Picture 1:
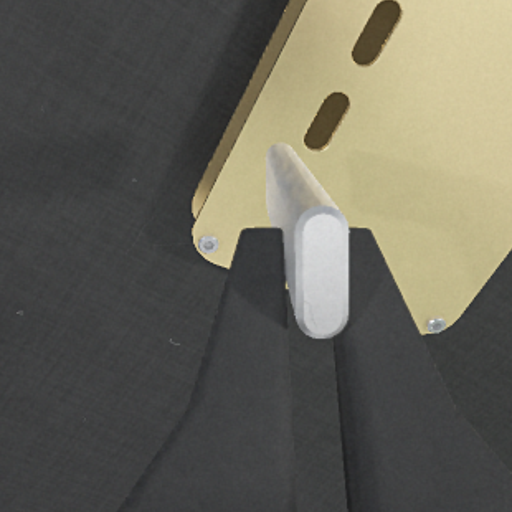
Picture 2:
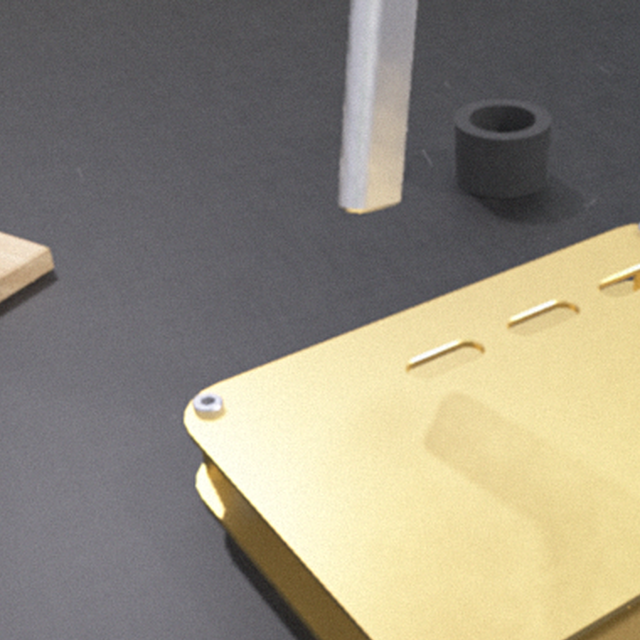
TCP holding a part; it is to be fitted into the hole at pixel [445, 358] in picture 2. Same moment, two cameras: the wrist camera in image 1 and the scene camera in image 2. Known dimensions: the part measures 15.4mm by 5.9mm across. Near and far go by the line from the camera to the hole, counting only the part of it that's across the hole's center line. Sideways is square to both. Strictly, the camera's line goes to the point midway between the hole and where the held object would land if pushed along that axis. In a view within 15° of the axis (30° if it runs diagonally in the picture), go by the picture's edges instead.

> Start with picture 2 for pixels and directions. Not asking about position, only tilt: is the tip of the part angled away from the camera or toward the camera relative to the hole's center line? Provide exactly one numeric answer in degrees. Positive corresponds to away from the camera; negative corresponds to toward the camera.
-17

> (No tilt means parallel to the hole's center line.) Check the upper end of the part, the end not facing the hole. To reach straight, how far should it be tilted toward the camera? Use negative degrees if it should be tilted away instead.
17°

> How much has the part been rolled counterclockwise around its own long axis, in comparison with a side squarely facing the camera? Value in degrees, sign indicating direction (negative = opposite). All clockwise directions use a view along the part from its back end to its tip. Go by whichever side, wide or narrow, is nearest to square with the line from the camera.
-30

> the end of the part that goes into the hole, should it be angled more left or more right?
right

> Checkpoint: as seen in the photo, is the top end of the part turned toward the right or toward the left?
right

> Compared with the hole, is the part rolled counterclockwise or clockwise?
counterclockwise

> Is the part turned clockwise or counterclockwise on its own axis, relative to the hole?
counterclockwise

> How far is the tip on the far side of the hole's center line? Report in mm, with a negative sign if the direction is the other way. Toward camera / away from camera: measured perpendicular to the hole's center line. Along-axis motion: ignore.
+7.2

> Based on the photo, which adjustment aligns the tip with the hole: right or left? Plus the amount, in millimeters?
right, 12.6 mm

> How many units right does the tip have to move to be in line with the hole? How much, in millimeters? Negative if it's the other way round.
+12.6
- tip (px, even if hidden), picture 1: (280, 180)
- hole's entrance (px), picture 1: (327, 122)
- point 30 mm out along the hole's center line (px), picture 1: (354, 181)
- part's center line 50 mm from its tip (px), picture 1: (309, 246)
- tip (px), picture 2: (369, 206)
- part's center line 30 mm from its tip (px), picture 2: (382, 26)
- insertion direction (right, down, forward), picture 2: [-0.01, 0.79, 0.61]
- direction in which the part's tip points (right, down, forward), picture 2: [-0.11, 0.93, 0.34]
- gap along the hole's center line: 27.8 mm
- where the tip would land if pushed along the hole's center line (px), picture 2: (377, 339)
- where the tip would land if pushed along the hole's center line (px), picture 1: (266, 126)
